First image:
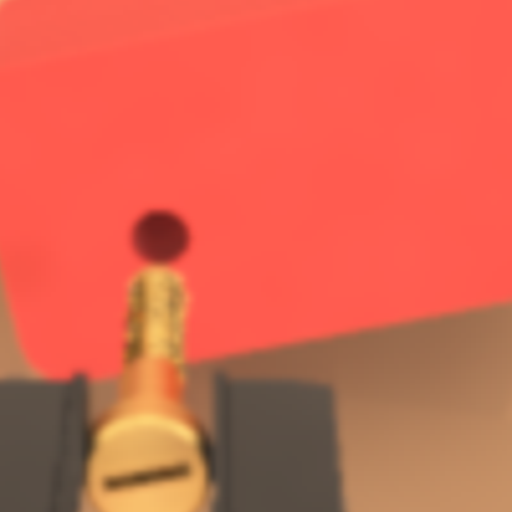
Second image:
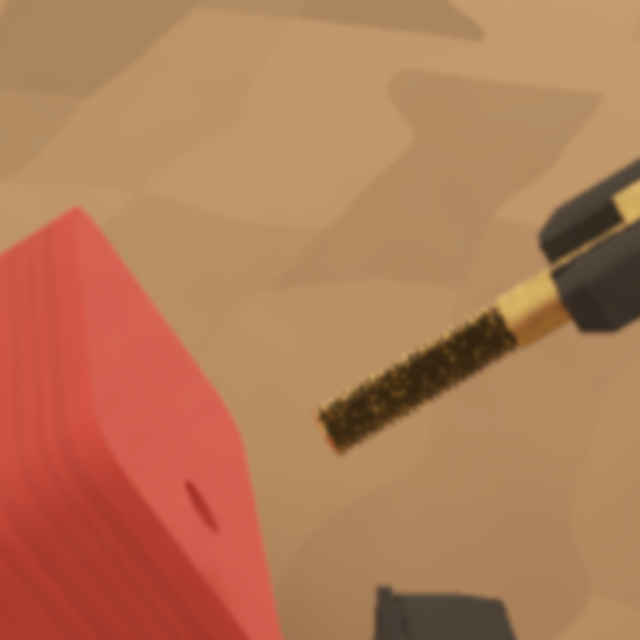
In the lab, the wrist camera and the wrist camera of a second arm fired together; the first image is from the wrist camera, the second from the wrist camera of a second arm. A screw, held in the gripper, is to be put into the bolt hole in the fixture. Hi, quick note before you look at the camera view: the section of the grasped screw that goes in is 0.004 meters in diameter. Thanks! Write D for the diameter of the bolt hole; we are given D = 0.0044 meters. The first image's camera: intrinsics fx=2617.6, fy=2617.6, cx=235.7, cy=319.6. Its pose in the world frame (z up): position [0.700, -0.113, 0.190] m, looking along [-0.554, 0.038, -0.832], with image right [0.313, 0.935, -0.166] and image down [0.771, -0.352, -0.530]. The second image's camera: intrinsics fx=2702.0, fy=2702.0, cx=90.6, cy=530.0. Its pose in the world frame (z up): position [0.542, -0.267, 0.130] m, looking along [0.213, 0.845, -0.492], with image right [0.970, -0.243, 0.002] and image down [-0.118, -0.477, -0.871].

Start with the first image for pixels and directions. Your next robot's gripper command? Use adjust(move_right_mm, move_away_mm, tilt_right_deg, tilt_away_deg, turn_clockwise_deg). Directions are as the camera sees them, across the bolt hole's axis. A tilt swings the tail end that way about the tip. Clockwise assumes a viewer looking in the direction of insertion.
adjust(0.0, 0.0, 0, 0, 0)
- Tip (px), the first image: (157, 293)
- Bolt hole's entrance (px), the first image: (160, 237)
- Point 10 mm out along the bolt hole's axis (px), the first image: (157, 292)
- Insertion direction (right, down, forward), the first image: [-0.01, -0.40, 0.92]
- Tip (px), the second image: (326, 433)
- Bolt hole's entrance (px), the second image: (201, 506)
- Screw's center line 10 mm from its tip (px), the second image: (451, 358)
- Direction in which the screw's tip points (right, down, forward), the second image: [-0.83, 0.50, 0.24]
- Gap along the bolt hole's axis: 10 mm
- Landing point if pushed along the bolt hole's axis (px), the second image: (201, 506)
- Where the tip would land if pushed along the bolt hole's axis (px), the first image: (160, 237)
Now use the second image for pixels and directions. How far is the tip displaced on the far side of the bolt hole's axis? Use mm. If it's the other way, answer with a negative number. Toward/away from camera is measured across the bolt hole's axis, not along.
0
